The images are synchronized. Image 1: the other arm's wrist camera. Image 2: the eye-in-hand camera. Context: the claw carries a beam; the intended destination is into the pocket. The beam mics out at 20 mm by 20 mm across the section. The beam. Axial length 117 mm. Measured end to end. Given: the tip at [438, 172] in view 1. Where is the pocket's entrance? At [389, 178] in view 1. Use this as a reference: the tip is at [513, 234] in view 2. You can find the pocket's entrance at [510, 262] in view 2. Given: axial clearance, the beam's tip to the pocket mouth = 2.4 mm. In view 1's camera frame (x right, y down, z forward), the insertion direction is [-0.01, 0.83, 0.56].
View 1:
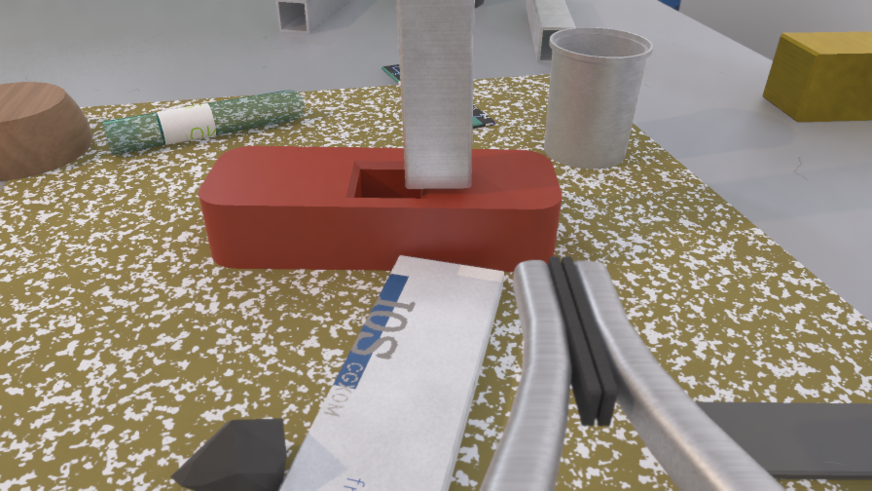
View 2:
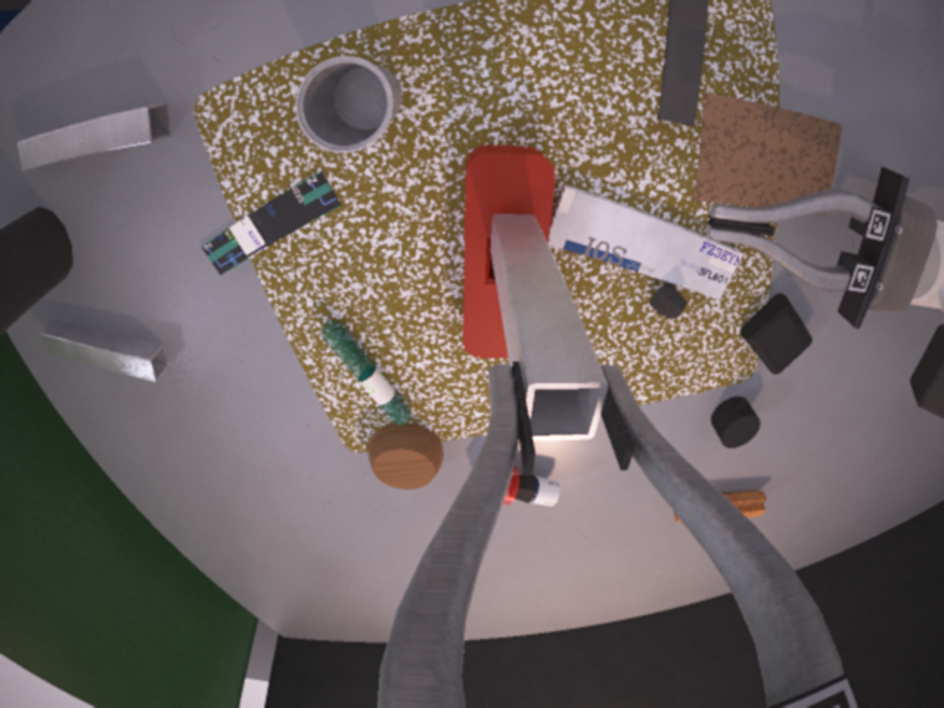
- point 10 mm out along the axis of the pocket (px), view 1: [388, 149]
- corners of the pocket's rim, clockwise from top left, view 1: [359, 163], [422, 164], [420, 195], [353, 194]
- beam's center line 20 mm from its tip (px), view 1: [437, 112]
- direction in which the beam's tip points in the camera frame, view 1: [0.02, 0.82, 0.57]
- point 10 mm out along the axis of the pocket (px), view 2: [512, 271]
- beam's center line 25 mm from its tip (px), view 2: [519, 256]
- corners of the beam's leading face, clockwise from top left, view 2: [492, 213], [536, 215], [532, 254], [490, 253]
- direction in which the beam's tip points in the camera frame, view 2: [-0.03, -0.60, 0.80]
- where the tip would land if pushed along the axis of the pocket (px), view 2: [512, 232]
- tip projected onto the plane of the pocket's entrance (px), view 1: [438, 179]

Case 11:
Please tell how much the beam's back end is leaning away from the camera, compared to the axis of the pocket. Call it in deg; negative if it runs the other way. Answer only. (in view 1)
-1

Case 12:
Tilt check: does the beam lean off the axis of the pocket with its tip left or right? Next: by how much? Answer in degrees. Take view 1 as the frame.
2° right

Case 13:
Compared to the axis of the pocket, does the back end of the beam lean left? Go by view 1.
yes

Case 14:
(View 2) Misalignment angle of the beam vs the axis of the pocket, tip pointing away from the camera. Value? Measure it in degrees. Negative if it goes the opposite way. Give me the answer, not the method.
-2

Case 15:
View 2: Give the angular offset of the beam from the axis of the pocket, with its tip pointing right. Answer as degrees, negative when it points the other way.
-1

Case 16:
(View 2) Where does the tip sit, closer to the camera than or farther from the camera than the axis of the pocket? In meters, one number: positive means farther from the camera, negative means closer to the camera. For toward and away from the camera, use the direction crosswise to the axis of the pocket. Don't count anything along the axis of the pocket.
-0.0149

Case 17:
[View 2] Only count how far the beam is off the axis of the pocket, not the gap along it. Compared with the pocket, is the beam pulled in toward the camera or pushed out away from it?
Pulled in
